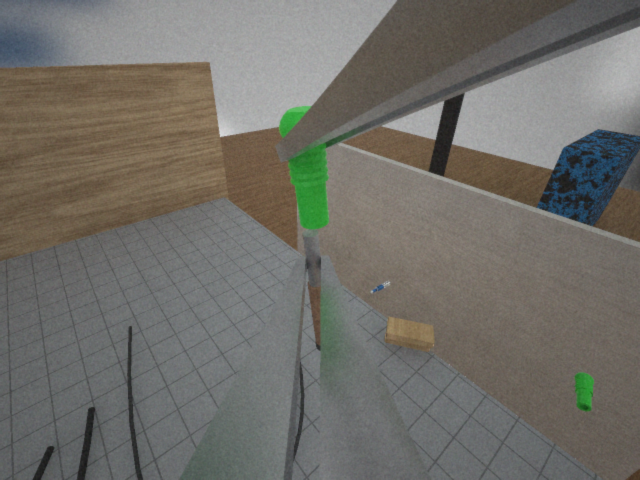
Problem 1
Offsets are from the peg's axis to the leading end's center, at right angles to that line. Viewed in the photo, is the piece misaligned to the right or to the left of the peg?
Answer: Right
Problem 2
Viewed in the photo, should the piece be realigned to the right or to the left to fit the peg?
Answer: Left
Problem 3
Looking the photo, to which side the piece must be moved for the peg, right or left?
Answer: Left
